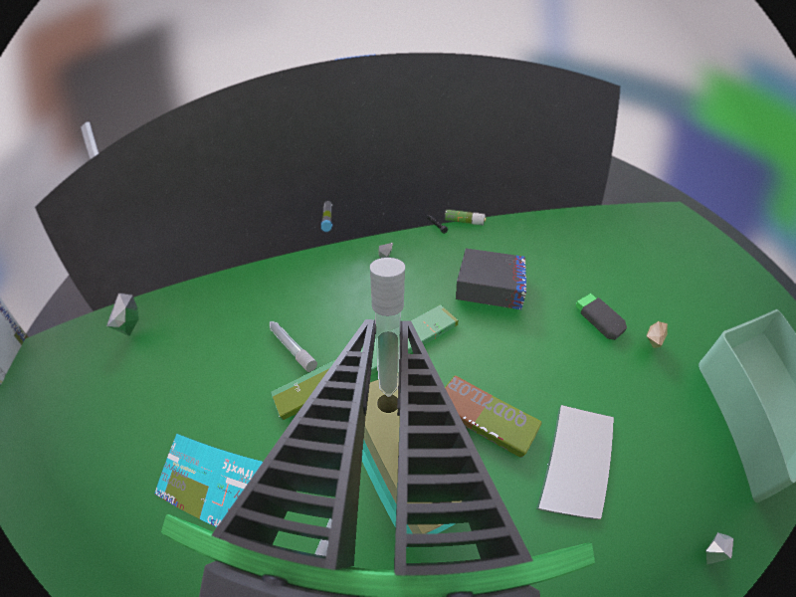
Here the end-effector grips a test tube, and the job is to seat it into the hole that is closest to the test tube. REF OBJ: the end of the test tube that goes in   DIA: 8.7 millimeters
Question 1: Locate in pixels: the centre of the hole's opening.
(388, 403)
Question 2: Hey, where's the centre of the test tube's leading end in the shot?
(388, 394)
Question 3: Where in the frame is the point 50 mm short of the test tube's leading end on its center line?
(387, 313)
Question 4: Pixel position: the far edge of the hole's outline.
(388, 393)
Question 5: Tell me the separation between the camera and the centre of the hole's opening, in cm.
14.5 cm
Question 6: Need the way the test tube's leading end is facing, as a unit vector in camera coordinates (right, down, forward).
[-0.02, 0.80, 0.60]
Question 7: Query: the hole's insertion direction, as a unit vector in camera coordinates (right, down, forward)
[-0.01, 0.79, 0.61]
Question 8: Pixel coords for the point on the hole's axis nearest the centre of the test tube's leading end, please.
(388, 391)
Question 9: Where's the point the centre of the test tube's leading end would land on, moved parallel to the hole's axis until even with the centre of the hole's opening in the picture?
(389, 406)
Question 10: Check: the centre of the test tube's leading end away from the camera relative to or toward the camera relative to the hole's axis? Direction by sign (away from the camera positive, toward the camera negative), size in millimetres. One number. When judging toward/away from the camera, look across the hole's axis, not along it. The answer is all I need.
-1.7
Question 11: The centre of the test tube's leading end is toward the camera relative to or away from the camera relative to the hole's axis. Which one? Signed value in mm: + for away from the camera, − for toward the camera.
-1.7
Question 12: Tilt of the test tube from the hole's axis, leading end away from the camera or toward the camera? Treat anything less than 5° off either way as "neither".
neither
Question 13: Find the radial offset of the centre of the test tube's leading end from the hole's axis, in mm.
1.8 mm
